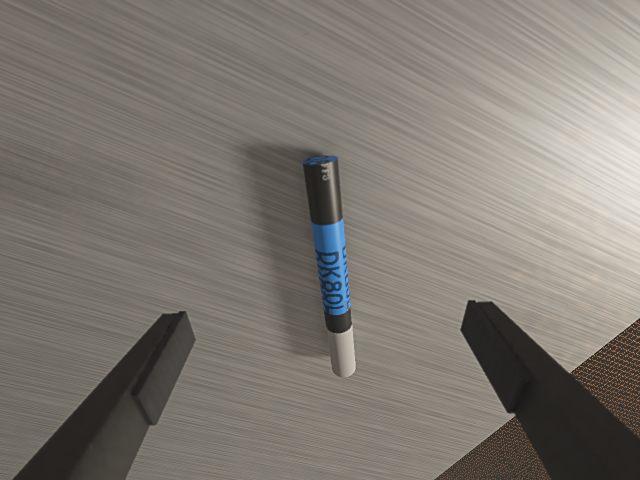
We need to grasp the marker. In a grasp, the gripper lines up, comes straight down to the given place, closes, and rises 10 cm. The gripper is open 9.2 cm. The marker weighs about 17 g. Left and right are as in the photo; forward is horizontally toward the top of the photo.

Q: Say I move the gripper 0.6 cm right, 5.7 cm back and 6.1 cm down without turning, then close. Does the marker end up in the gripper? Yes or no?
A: Yes

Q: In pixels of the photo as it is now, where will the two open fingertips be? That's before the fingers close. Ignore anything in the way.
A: [257, 320] and [407, 314]

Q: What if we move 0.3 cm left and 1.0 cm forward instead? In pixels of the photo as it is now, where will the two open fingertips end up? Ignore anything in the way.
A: [175, 303] and [460, 292]

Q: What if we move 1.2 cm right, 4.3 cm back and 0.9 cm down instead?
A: [247, 382] and [458, 375]

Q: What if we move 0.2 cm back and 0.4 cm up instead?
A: [188, 338] and [466, 328]

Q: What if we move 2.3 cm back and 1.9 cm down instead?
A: [218, 332] and [431, 324]
